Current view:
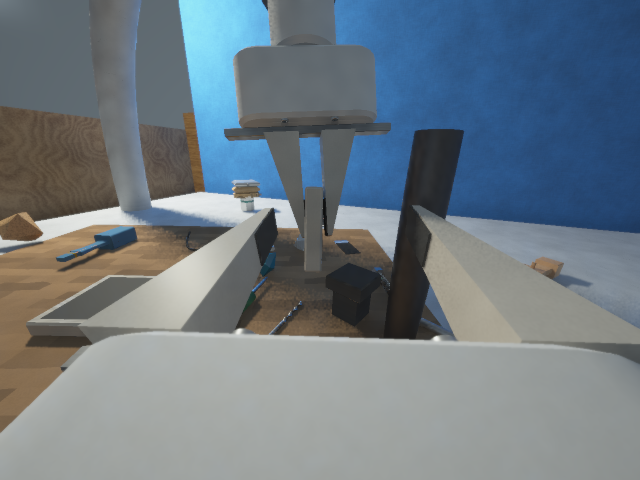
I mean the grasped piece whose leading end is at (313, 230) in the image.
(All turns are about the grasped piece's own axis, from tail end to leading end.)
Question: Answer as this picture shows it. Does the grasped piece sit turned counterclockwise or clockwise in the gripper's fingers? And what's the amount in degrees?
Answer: 5° clockwise
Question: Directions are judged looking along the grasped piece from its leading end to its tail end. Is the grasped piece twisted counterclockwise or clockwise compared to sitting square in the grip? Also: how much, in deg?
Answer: 5° clockwise
